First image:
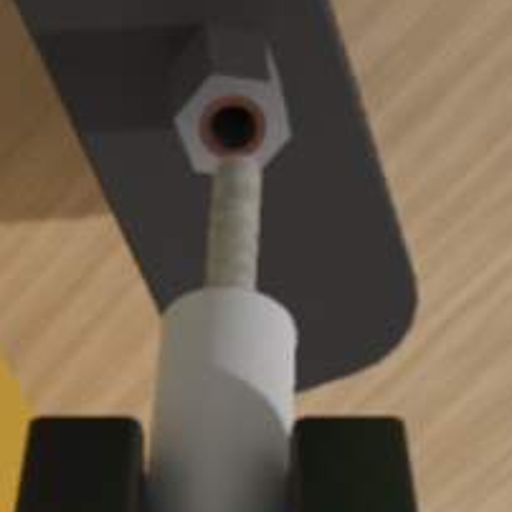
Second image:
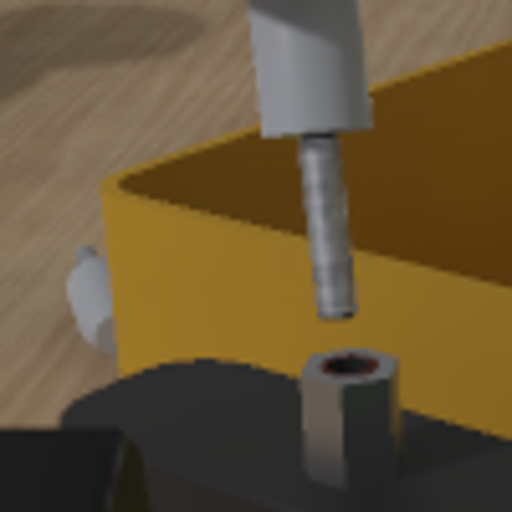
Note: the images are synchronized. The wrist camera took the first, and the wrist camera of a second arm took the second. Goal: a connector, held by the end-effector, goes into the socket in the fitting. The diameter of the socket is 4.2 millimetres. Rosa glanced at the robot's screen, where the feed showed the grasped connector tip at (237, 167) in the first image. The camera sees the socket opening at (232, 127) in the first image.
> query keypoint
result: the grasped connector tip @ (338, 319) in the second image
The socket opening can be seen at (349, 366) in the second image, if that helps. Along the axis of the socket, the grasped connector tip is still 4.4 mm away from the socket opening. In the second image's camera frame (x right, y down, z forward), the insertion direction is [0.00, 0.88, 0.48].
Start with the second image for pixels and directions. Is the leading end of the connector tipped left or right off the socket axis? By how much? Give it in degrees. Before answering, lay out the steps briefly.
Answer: Leading end at (338, 319)
20 mm back along its center line: (315, 112)
If it were straight, that would be at (327, 119)
The difference has a component of 11.6 px left
At about 10.54 px/mm, that's 11.6 / 10.54 = 1.1 mm
Its back end leans asin(1.1 / 20) = 3° that way, so its leading end points right
Answer: right, 3°
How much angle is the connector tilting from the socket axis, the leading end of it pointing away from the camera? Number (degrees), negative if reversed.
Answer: -19
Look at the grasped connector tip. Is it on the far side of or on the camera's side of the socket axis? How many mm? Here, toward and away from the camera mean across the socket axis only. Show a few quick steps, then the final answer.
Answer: The second image: leading end at (338, 319), socket at (349, 366)
The first image: leading end at (237, 167), socket at (232, 127)
Let g be the gap along the axis, d the offset away from the second image's camera, and s the offset to the right in the second image
s ≈ -0.9 mm
In the second image it looks 4.6 mm out along the axis: 0.93 g + 0.37 d = 4.6
In the first image it looks -0.1 mm across the axis (right is positive): -0.6 d - 0.8 s = -0.1
Solving: g = 4.4 mm, d = 1.4 mm
Answer: far side, 1.4 mm
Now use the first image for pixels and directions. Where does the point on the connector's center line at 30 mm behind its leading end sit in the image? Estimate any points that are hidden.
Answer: (219, 457)
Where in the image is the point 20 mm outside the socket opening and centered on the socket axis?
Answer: (249, 242)
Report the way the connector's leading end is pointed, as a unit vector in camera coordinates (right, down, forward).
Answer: [0.05, -0.85, 0.52]
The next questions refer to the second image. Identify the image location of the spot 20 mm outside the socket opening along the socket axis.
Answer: (339, 168)
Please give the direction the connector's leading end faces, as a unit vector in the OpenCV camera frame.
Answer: [0.09, 0.98, 0.18]
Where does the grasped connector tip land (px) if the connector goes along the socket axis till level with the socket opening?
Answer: (340, 361)
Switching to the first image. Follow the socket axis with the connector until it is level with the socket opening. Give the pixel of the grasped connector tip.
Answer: (234, 144)
